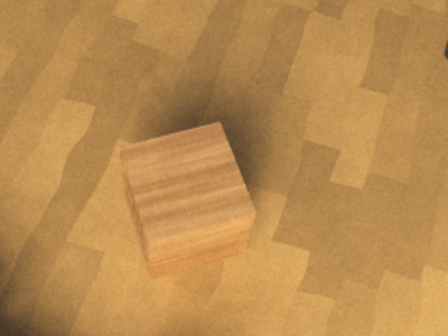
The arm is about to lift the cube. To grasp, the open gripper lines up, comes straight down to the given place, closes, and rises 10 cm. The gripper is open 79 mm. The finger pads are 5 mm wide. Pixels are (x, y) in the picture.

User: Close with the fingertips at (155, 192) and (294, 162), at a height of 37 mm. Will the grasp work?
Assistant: No.
